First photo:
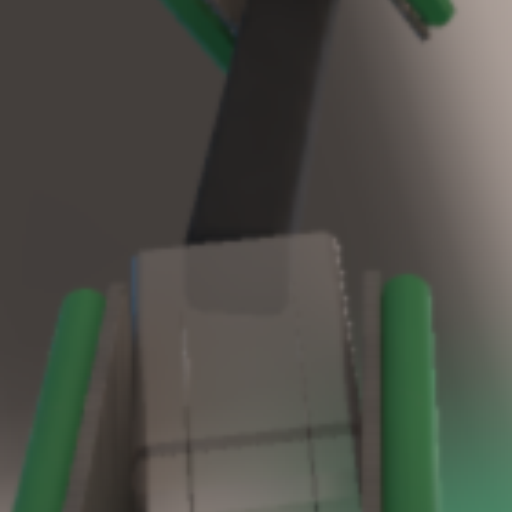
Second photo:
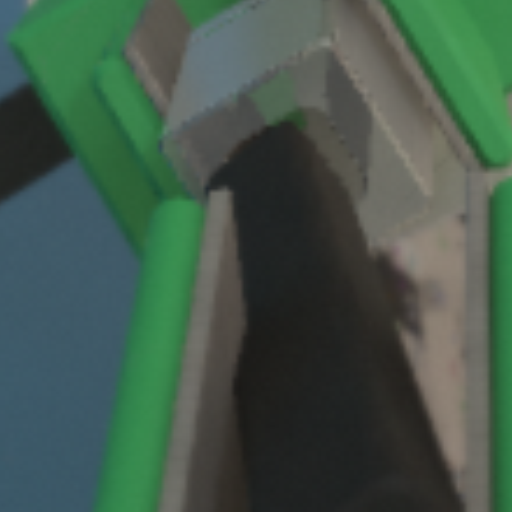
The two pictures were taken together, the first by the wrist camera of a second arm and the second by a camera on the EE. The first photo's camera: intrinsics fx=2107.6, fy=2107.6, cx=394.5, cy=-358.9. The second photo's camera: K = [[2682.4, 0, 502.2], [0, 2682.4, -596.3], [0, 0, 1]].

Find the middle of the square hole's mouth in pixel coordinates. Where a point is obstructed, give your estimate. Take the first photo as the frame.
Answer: [239, 319]
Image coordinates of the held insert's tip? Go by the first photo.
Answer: [235, 275]
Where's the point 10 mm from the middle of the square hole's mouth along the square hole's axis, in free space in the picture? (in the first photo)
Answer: [233, 233]
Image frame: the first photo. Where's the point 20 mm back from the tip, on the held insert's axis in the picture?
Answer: [265, 133]
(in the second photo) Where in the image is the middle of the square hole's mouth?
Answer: [296, 175]
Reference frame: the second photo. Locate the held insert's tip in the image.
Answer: [277, 193]
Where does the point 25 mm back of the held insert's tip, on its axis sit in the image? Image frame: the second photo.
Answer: [301, 288]
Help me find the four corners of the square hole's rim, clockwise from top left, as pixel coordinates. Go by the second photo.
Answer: [215, 157], [314, 97], [376, 193], [277, 252]
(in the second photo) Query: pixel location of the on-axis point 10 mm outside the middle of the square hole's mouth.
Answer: [288, 229]
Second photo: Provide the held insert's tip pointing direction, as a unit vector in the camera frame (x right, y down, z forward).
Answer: [-0.14, 0.06, 0.99]
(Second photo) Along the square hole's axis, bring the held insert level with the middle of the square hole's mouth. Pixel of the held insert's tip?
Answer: [283, 157]
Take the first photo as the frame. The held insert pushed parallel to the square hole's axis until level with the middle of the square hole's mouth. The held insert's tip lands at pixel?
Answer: [240, 336]
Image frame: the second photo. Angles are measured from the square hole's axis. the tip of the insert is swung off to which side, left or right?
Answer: left
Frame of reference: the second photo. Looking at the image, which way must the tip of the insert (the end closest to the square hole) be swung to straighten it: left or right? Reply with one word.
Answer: right
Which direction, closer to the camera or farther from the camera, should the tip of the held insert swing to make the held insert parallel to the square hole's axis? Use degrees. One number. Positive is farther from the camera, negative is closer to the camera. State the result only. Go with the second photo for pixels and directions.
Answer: -9.3
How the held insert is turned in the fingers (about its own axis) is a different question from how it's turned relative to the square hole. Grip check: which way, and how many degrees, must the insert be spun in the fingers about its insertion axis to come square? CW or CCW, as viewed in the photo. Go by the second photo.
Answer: CW 31.8°
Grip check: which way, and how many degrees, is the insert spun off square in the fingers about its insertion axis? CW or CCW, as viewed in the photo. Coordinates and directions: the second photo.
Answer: CCW 31.8°
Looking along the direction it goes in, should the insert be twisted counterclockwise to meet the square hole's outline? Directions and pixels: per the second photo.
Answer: No.
